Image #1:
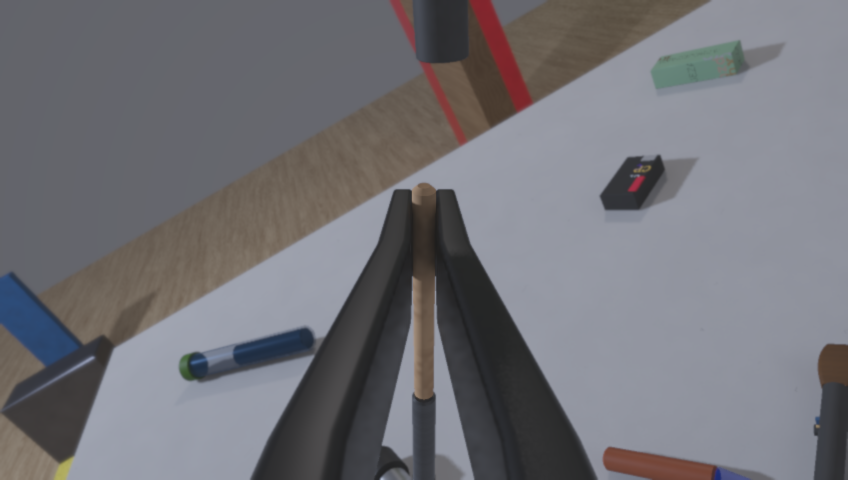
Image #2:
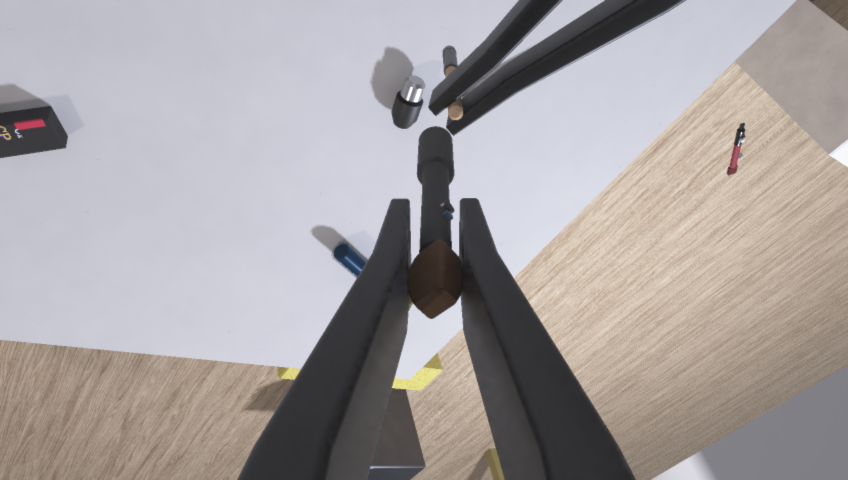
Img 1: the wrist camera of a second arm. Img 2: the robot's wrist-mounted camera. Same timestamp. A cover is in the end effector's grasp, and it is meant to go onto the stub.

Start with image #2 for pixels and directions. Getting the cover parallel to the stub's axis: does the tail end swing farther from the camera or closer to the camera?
closer

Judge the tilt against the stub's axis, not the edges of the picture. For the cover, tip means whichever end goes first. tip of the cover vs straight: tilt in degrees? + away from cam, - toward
-5°

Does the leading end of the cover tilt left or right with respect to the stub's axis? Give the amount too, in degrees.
0 deg

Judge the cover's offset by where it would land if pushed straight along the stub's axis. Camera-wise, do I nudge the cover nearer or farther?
nearer

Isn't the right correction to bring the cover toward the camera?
Yes

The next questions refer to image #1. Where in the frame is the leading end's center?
[442, 57]

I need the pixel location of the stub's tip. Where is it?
[424, 185]

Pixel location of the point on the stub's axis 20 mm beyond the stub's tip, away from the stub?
[424, 102]

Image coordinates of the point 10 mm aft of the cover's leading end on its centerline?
[440, 8]

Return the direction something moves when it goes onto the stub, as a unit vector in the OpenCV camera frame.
[0.00, 0.84, 0.54]

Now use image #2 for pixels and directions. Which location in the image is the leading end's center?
[435, 141]

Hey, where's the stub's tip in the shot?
[455, 113]

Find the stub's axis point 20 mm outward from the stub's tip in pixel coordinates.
[457, 130]

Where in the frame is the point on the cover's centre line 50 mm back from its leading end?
[435, 217]

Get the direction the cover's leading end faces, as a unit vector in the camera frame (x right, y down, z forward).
[0.02, -0.54, 0.84]

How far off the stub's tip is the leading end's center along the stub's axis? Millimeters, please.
27.8 mm

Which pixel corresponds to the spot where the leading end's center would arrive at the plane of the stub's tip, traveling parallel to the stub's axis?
[435, 117]

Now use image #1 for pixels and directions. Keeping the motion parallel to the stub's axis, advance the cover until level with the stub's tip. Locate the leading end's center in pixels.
[440, 172]

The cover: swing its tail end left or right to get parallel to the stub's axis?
right

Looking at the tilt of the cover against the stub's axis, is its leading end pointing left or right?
right
